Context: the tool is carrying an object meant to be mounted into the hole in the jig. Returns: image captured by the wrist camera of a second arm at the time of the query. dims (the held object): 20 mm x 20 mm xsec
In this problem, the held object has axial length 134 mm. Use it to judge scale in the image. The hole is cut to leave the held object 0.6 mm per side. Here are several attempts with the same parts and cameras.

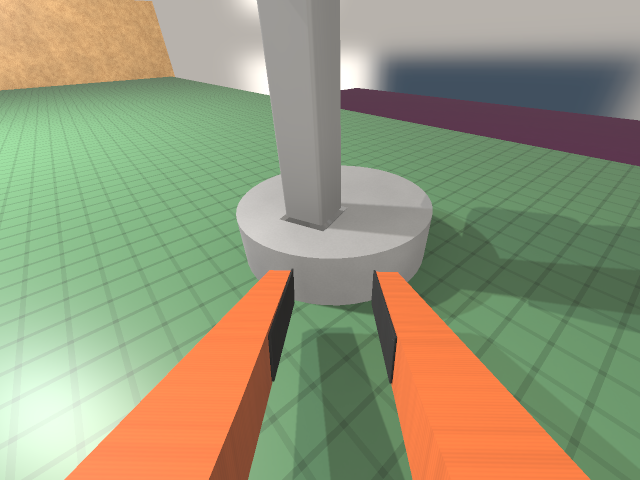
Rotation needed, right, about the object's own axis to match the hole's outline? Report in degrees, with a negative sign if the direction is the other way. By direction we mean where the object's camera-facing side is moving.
0

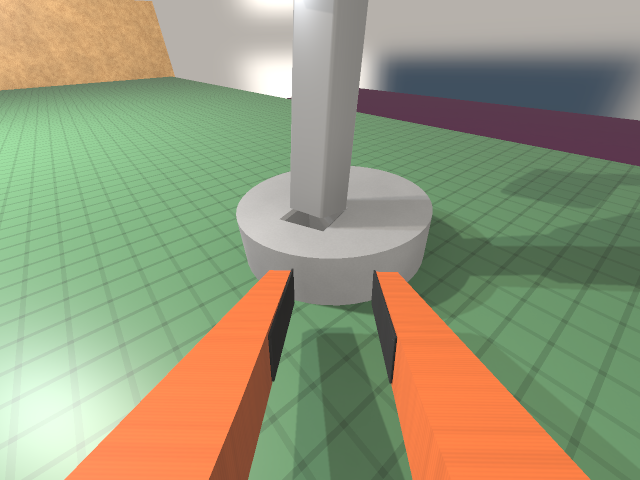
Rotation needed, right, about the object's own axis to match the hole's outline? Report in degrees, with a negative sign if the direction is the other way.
+9
